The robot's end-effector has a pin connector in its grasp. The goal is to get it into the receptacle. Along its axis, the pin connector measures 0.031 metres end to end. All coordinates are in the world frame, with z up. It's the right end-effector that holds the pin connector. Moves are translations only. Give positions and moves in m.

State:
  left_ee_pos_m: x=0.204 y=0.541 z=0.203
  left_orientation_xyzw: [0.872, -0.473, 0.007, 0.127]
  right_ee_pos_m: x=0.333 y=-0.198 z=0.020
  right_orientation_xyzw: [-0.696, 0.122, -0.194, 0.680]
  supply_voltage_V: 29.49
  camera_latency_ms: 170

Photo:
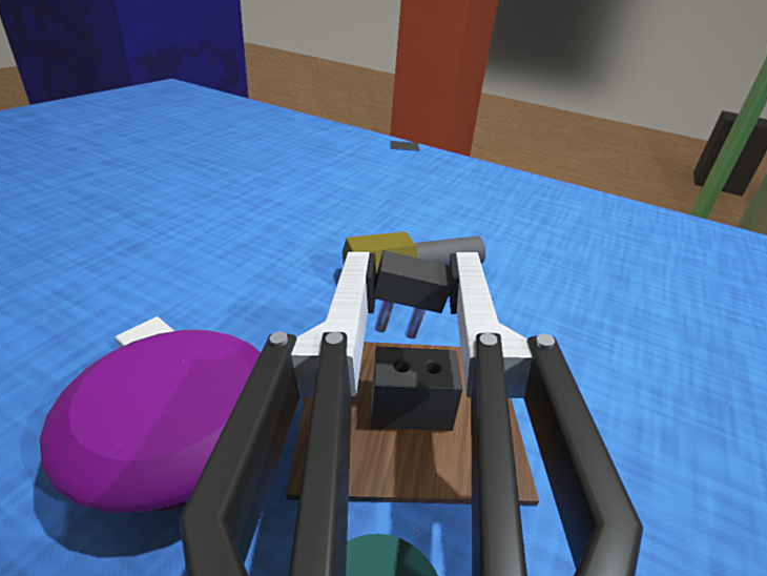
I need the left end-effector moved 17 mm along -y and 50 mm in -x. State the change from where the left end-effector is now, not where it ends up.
x=-0.050 y=-0.017 z=0.000
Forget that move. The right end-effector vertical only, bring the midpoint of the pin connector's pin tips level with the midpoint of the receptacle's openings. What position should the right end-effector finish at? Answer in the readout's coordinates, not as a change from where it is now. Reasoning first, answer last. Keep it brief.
Now at x=0.333 y=-0.198 z=0.020
Move by x=0.000 y=0.000 z=-0.009
x: 0.333 + 0.000 = 0.333
y: -0.198 + 0.000 = -0.198
z: 0.020 - 0.009 = 0.011
=> x=0.333 y=-0.198 z=0.011
